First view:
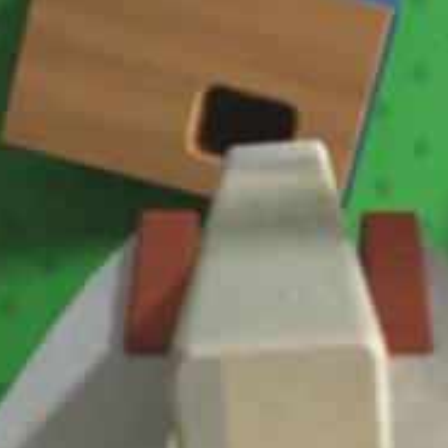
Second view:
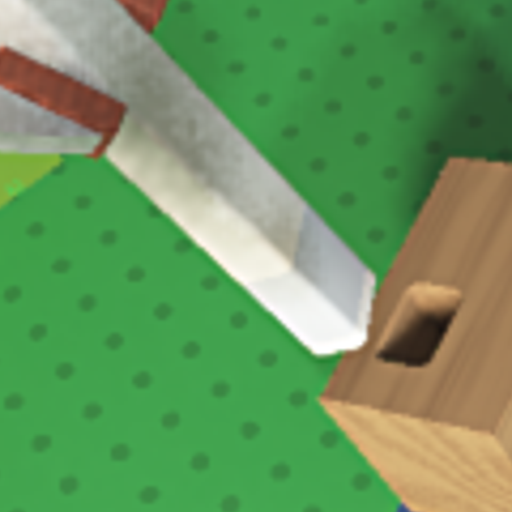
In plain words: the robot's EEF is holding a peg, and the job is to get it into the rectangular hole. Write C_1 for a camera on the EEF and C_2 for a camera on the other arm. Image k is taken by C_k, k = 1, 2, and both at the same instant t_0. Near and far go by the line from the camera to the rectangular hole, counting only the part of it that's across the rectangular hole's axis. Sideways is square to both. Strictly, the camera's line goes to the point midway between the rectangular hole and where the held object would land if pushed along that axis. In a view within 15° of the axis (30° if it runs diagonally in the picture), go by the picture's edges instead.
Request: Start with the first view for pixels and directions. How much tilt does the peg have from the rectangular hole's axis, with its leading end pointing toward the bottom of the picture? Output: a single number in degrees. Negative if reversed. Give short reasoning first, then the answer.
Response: Leading end at x=276, y=177
50 mm back along its center line: x=277, y=265
If it were straight, that would be at x=260, y=205
The difference has a component of 60.8 px toward the bottom of the picture
At about 10.65 px/mm, that's 60.8 / 10.65 = 5.7 mm
Its rear end leans asin(5.7 / 50) = 7° that way, so its leading end points toward the top of the picture
Final answer: -7
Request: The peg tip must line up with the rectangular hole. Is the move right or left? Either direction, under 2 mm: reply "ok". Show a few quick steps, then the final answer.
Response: Leading end at x=276, y=177, rectangular hole at x=242, y=129
Gap along the axis ≈ 10.9 mm
Pushed straight in, it lands at x=279, y=173
Its miss has a component of 36.3 px right
Scale that way ≈ 6.87 px/mm
Offset = 36.3 / 6.87 = 5.3 mm
Final answer: left
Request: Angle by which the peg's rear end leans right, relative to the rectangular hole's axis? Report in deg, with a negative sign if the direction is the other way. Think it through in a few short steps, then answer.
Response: Leading end at x=276, y=177
50 mm back along its center line: x=277, y=265
If it were straight, that would be at x=260, y=205
The difference has a component of 17.6 px right
At about 10.68 px/mm, that's 17.6 / 10.68 = 1.6 mm
Its rear end leans asin(1.6 / 50) = 2° that way, so its leading end points left
Final answer: +2
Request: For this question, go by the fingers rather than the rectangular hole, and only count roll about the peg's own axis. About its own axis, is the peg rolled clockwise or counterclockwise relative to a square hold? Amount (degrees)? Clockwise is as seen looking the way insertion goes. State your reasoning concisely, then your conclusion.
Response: Across its leading end, its midline runs from x=232, y=181 to x=321, y=174
Square in the fingers, that would run from x=231, y=177 to x=321, y=177
So it's rolled about 4° counterclockwise
Final answer: counterclockwise, 4°
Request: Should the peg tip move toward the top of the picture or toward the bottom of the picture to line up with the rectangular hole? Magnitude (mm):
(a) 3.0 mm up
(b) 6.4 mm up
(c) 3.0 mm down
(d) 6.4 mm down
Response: b
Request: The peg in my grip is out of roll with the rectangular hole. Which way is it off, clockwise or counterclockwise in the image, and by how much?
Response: Counterclockwise, by 19°.
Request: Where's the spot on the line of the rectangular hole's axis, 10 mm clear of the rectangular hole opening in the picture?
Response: x=238, y=130
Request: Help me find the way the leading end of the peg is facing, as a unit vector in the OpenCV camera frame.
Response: [0.00, -0.27, 0.96]
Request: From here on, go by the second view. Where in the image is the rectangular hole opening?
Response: x=418, y=324
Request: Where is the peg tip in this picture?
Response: x=346, y=315
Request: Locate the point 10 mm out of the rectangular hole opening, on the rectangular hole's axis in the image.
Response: x=393, y=288
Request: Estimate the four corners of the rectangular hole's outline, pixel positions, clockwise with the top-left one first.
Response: x=411, y=285, x=462, y=293, x=425, y=365, x=374, y=355
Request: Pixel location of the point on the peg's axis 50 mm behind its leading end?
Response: x=140, y=108
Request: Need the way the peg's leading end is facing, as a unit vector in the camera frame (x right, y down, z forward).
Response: [0.41, 0.53, 0.74]
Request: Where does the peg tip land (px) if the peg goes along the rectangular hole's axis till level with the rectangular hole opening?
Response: x=375, y=354
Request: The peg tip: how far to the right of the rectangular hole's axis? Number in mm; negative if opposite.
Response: -8.3
